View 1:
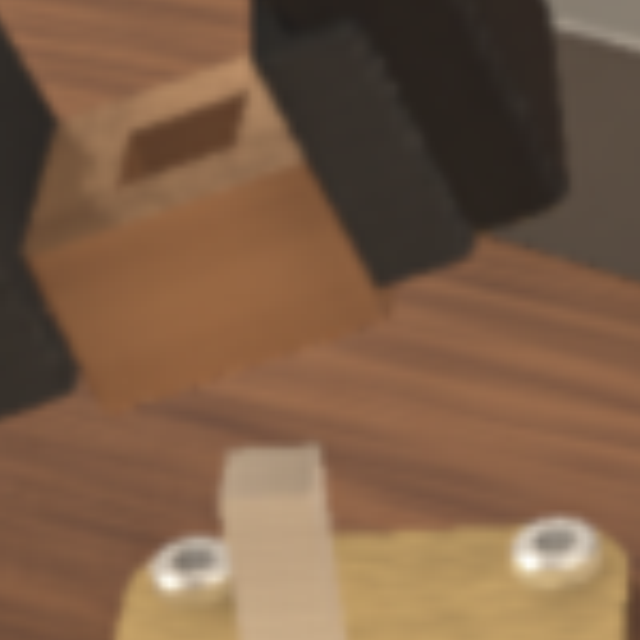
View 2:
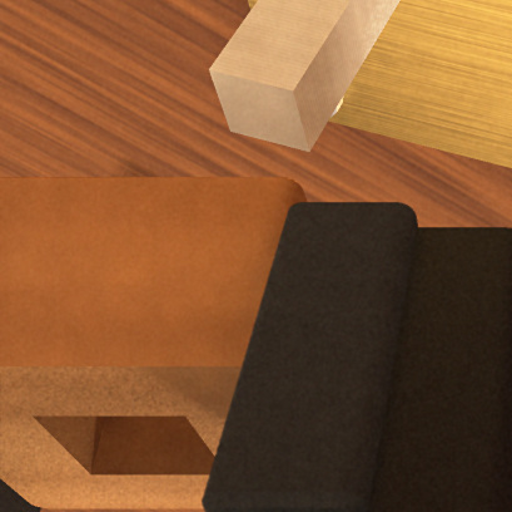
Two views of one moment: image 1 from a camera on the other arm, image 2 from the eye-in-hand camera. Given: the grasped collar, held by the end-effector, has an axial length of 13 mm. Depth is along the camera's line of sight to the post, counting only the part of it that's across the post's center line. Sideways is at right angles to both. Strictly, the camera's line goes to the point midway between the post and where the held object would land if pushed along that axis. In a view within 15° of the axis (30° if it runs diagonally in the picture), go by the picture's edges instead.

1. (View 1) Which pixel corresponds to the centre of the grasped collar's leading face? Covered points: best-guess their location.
[259, 297]

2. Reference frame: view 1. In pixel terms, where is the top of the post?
[269, 472]

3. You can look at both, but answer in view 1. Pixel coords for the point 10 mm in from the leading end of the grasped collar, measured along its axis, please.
[198, 172]

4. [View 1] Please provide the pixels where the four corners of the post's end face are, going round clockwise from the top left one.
[228, 450], [318, 445], [311, 495], [219, 499]

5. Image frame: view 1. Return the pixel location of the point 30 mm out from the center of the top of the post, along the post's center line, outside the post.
[212, 82]

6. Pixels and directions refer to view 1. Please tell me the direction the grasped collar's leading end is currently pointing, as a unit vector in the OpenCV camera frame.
[0.35, 0.81, 0.47]

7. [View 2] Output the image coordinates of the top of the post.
[260, 112]

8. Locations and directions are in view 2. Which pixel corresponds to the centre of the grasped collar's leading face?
[178, 269]

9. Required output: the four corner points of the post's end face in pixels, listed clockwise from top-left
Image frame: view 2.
[208, 69], [293, 91], [309, 152], [230, 131]

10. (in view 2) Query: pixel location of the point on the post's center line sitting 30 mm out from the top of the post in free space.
[11, 495]

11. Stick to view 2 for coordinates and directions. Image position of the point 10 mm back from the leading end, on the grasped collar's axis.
[144, 407]

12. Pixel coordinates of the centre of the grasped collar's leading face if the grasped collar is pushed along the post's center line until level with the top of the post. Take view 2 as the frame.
[262, 137]

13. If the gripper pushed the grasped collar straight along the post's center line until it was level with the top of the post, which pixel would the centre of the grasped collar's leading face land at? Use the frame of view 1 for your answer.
[280, 449]

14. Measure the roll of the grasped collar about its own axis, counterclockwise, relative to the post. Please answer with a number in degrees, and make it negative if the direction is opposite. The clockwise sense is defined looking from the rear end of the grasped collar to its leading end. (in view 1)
1.6

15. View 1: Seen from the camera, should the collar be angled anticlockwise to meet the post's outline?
No

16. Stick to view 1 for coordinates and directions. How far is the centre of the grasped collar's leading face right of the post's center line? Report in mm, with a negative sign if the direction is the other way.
1.0

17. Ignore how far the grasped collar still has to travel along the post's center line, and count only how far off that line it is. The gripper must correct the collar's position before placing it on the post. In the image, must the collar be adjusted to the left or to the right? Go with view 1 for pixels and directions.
To the left

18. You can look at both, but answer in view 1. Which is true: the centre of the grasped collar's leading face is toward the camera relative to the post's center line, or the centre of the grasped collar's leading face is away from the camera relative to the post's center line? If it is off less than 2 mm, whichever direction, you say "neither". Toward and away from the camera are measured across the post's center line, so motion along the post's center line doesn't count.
away

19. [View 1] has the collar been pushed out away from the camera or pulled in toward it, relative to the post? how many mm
pushed out away from the camera, 2.7 mm

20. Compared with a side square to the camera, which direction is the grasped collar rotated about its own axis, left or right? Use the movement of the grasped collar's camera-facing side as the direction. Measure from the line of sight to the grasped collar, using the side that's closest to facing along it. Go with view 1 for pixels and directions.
left

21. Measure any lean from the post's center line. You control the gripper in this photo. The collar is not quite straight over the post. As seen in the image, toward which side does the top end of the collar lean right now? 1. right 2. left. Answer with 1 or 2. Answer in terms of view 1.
2

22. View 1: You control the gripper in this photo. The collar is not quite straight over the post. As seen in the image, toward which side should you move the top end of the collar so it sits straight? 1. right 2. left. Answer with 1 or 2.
1

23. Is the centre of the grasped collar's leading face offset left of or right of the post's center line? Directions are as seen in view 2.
right

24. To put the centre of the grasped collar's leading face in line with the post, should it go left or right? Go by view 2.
left
